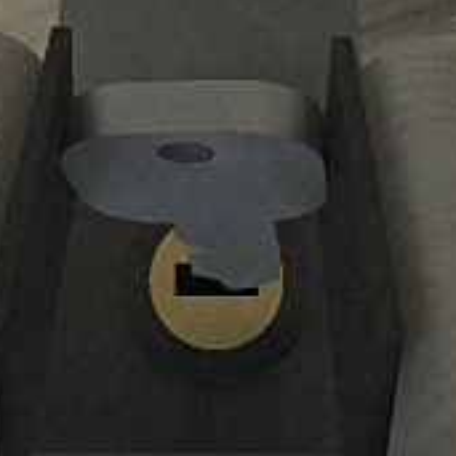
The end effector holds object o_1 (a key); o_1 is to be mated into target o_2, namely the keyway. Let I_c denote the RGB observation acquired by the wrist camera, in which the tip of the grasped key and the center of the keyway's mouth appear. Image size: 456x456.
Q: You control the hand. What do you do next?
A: Tilt the key's back end 8° right, pivoting on its tip. Move the key 2.2 mm left and 2.5 mm toward the top of the picture. Then push it straight in.
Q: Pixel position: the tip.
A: (240, 274)
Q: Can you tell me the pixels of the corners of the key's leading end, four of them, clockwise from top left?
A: (227, 260), (253, 260), (252, 288), (227, 288)
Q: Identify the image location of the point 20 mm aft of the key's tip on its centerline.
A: (214, 204)
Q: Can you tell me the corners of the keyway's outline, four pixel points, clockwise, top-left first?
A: (174, 262), (258, 262), (258, 296), (174, 295)
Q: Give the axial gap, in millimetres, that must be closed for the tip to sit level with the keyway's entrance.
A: Unclear when looking along the axis: roughly 1 to 14 mm. A side view would settle it.
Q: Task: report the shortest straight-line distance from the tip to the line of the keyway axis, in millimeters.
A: 3.3
